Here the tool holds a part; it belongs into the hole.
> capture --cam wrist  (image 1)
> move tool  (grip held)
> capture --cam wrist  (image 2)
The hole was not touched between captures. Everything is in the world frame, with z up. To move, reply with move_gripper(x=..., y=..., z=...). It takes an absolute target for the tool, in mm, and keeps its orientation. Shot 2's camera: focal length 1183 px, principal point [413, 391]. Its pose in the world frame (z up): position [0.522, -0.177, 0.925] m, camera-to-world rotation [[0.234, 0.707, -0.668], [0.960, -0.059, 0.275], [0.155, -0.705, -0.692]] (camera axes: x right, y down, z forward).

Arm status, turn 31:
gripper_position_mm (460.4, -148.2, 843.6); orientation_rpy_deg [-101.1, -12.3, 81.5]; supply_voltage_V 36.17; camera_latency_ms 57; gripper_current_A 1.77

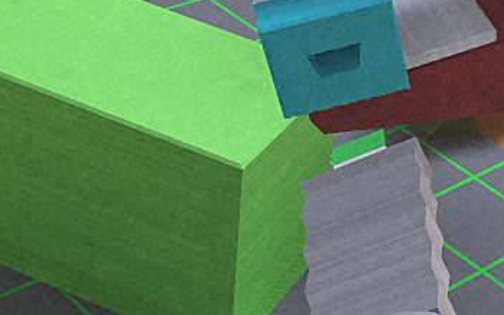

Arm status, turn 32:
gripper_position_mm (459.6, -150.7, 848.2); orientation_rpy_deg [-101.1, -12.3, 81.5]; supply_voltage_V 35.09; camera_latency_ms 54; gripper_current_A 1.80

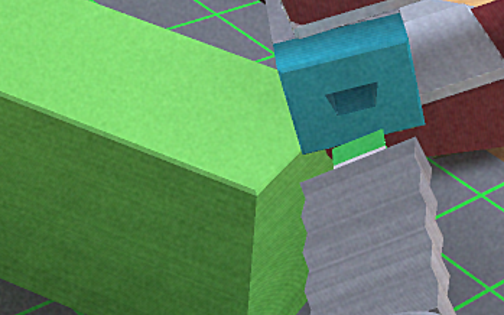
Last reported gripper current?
1.80 A
